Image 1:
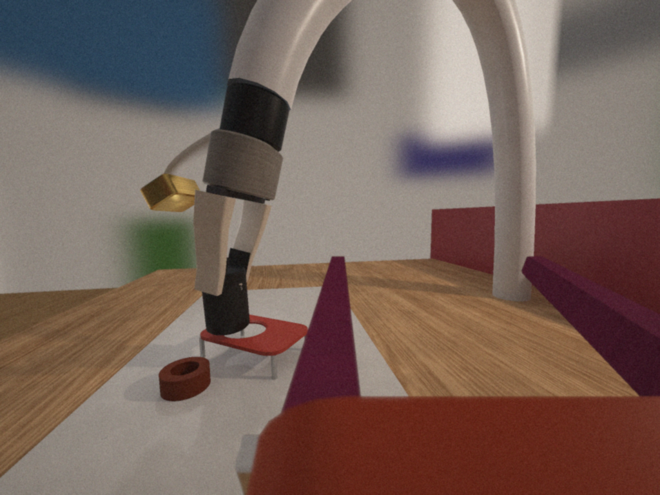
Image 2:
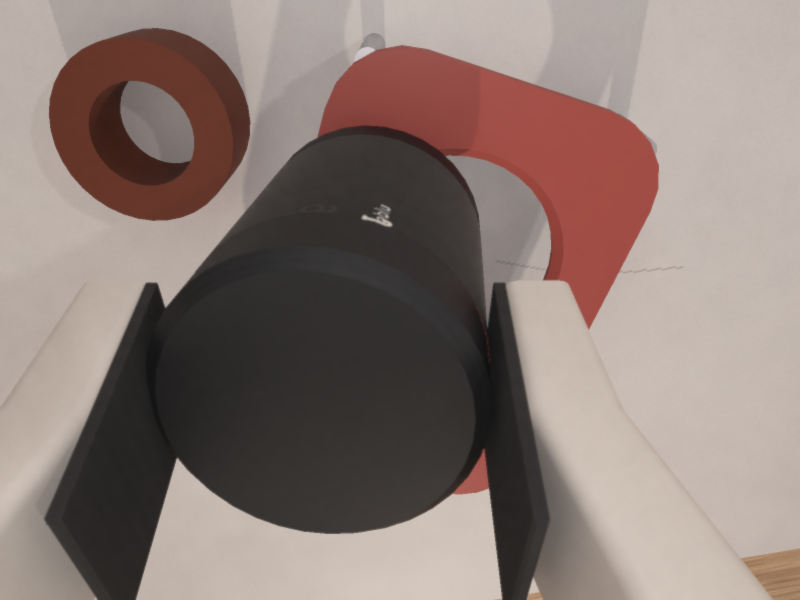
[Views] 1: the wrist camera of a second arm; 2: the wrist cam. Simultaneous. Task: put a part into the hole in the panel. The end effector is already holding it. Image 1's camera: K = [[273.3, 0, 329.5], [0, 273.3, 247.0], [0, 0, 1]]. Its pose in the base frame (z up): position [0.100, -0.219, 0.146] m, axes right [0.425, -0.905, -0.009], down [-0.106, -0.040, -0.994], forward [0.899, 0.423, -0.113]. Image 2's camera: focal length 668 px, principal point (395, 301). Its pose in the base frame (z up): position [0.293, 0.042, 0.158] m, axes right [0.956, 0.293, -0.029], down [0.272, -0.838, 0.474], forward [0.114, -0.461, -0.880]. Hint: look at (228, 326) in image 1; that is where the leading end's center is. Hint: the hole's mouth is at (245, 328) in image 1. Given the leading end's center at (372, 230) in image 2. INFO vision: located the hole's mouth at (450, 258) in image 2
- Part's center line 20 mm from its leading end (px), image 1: (226, 308)
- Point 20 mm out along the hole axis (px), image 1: (244, 310)
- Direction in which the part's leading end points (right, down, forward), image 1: [0.03, 0.99, 0.17]
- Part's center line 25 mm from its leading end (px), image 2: (354, 286)
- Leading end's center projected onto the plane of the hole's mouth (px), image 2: (374, 215)
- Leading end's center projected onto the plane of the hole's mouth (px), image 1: (229, 334)
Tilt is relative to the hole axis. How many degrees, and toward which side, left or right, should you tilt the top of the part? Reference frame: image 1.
2 degrees, right
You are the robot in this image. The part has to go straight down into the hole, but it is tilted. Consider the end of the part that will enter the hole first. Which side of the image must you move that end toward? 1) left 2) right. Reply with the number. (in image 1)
1
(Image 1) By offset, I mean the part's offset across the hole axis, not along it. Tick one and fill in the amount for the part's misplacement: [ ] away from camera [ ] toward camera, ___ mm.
Toward camera, 10 mm
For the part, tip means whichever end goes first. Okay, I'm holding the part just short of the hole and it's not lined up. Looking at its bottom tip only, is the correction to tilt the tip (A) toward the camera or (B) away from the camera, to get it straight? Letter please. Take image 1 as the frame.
A
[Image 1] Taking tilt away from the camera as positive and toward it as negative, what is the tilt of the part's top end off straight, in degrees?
-3°
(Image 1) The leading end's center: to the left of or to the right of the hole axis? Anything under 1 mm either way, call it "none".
Left
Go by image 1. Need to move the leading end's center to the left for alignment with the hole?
No
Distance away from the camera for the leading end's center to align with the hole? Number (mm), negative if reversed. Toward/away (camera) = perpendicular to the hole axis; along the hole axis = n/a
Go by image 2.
10
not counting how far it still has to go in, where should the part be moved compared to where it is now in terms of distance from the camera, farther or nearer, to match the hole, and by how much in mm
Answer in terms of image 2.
farther, 10 mm
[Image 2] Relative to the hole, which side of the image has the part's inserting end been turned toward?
Right
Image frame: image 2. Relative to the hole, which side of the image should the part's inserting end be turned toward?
Left
